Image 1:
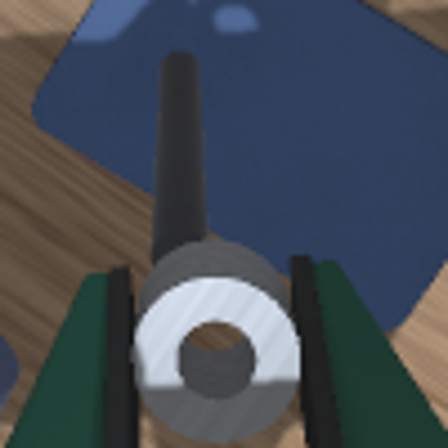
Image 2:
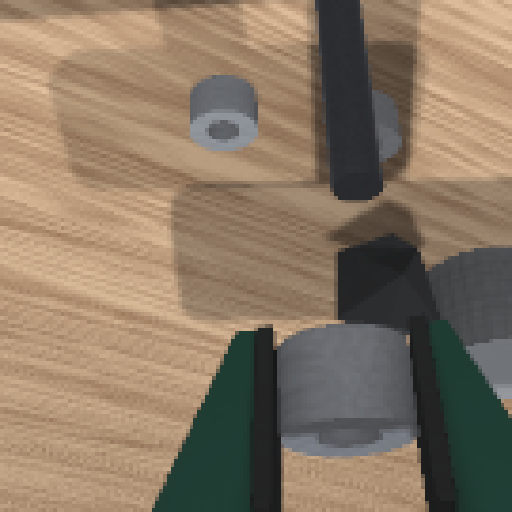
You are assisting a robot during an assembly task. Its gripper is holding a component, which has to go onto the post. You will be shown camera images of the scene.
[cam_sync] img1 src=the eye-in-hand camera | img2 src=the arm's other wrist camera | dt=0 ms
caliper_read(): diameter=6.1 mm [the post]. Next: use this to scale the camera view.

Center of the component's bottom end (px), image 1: [213, 314]
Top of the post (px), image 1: [180, 257]
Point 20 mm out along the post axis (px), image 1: [180, 363]
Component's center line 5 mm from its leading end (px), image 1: [215, 338]
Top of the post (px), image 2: [357, 187]
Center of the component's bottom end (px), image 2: [342, 346]
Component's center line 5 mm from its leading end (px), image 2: [346, 395]
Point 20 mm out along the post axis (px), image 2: [375, 356]
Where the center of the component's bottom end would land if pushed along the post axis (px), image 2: [330, 203]
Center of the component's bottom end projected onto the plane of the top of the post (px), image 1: [209, 229]
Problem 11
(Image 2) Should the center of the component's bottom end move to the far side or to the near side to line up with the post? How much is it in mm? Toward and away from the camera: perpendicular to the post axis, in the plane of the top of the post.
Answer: 2.8 mm to the near side
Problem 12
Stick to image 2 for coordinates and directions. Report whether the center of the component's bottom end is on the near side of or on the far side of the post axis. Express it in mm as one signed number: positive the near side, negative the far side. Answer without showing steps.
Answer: -2.8
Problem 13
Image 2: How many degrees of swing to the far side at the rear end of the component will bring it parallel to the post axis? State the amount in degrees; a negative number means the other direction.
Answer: -6
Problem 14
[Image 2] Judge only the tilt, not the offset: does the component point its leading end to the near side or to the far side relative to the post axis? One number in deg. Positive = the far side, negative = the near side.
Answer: -6
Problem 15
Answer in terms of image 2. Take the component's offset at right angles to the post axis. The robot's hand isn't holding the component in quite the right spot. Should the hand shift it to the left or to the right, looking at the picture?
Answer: It should shift it to the right.
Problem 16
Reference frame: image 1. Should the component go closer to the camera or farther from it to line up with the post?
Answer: Farther
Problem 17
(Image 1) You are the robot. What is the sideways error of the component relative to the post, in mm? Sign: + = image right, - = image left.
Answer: +3.1 mm
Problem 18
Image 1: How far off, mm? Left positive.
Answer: -3.1 mm
